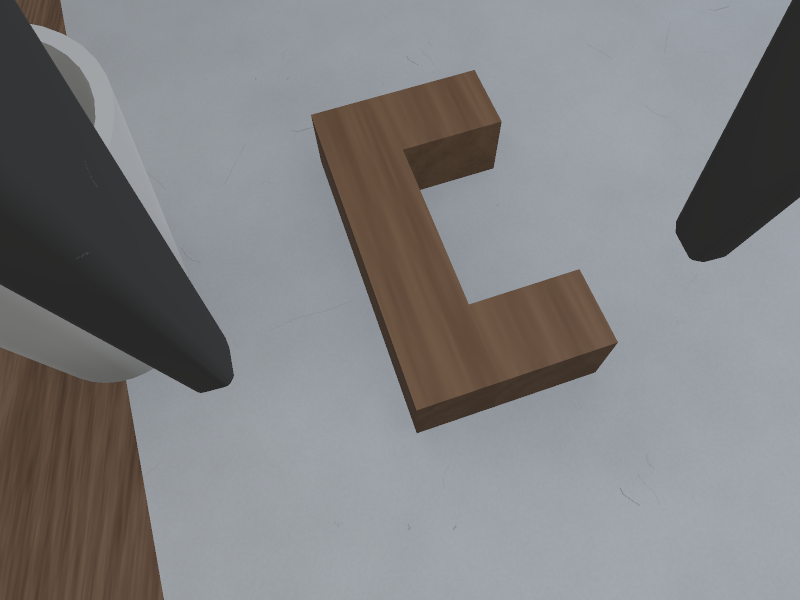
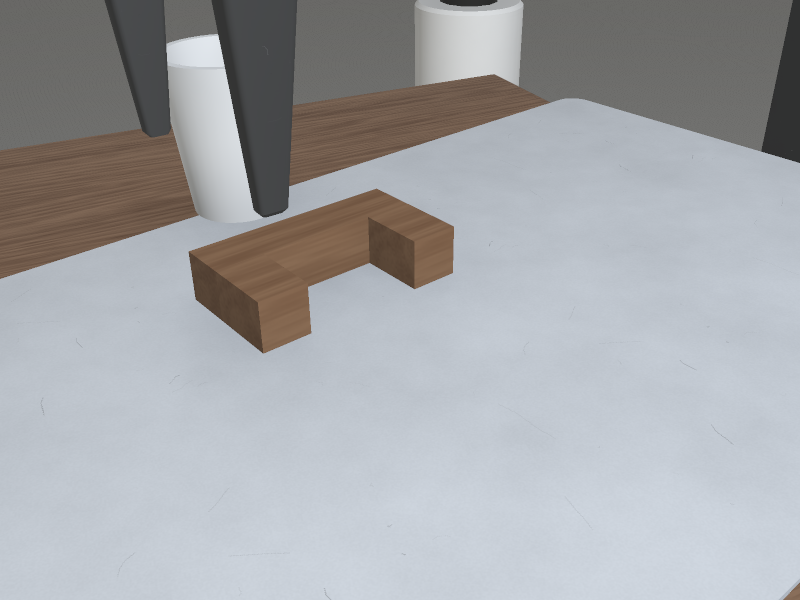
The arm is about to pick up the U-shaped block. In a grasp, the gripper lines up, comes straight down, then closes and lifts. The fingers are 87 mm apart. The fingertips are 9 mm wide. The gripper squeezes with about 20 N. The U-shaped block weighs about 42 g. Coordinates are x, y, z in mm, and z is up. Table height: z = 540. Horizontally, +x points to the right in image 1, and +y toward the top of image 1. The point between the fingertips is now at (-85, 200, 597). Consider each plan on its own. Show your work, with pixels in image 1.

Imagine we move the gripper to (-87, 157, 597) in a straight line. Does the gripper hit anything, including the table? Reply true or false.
Path of the gripper's tip: (464, 301) to (463, 549)
Height above the table: 57 mm to 57 mm
Nothing is in the way.
Answer: false

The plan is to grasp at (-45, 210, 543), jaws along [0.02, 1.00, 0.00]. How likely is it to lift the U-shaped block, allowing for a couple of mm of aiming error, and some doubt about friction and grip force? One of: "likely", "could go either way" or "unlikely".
Open fingertips: (620, 523) and (583, 214)
Their height above the table: 3 mm
Way in: clear.
The fingers overlap it by 19 mm from their tips.
They meet a corner or a slope.
That's too steep for friction to hold.
Answer: unlikely

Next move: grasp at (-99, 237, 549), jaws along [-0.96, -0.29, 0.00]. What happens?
Open fingertips: (243, 300) and (542, 216)
Their height above the table: 9 mm
Way in: a finger hits the cup at (111, 133).
Answer: A finger hits the cup on the way in.

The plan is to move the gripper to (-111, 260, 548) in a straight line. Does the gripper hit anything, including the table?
Path of the gripper's tip: (464, 301) to (356, 192)
Height above the table: 57 mm to 8 mm
After 37 mm, a finger hits the cup at (100, 156).
Answer: Yes
